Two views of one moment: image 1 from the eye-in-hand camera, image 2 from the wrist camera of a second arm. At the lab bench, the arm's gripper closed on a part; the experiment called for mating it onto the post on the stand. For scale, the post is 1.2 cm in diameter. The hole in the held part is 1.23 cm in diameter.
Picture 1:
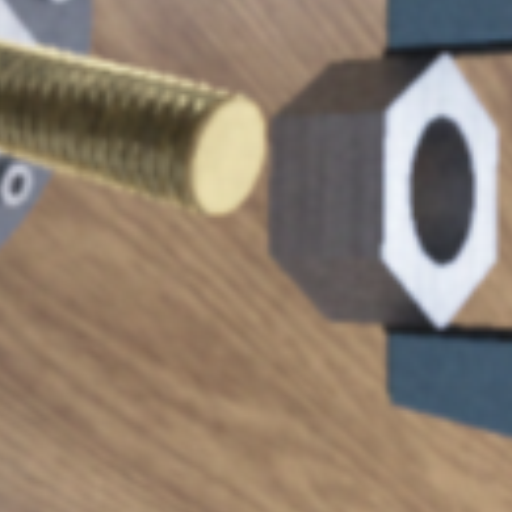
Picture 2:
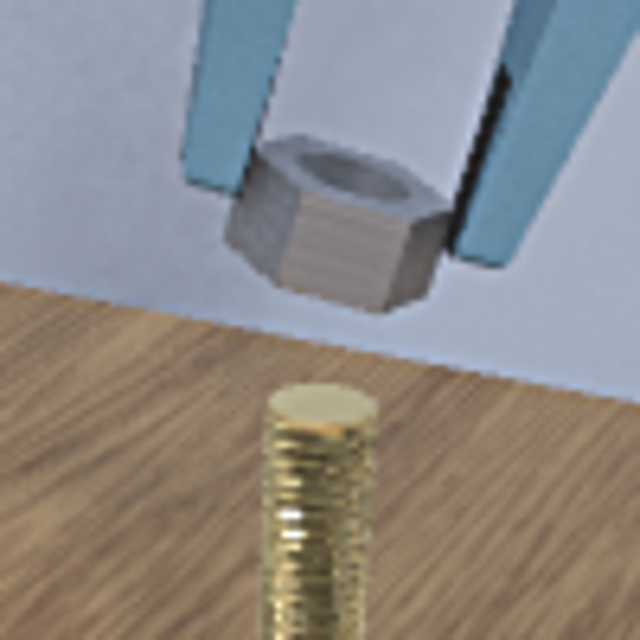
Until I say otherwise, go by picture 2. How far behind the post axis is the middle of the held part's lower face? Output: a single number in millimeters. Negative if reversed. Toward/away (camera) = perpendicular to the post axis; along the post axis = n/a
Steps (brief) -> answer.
Picture 2: leading end at [324, 270], post at [321, 402]
Picture 1: leading end at [327, 190], post at [230, 157]
Let g be the gap along the axis, d the offset away from picture 2's camera, and s the offset to the right in picture 2
s ≈ -0.4 mm
In picture 2 it looks 13.4 mm out along the axis: 0.93 g + 0.37 d = 13.4
In picture 1 it looks 8.5 mm out along the axis: 0.84 g - 0.54 d - 0.02 s = 8.5
Solving: g = 12.8 mm, d = 4.1 mm
Final answer: 4.1
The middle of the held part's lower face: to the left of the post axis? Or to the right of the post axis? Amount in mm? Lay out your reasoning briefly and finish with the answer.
Leading end at [324, 270], post at [321, 402]
Gap along the axis ≈ 12.8 mm
Pushed straight on, it lands at [318, 388]
Its miss has a component of 3.9 px to the left
Scale that way ≈ 9.44 px/mm
Offset = 3.9 / 9.44 = 0.4 mm
Final answer: Left, 0.4 mm
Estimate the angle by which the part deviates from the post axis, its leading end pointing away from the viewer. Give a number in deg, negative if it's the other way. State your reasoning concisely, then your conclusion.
If it were straight, the part would be seen about 72° from end-on
It's seen about 73° from end-on
Its rear end leans 73 - 72 = 1° away from the viewer, so its leading end points toward the viewer
Final answer: -1
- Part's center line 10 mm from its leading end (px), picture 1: [441, 190]
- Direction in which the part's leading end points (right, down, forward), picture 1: [-0.70, 0.00, 0.72]
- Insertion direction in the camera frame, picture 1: [-0.66, -0.25, 0.71]
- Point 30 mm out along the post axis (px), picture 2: [336, 113]
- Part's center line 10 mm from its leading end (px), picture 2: [353, 178]
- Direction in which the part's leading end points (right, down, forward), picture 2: [-0.29, 0.80, 0.52]
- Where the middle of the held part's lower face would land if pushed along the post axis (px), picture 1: [204, 156]
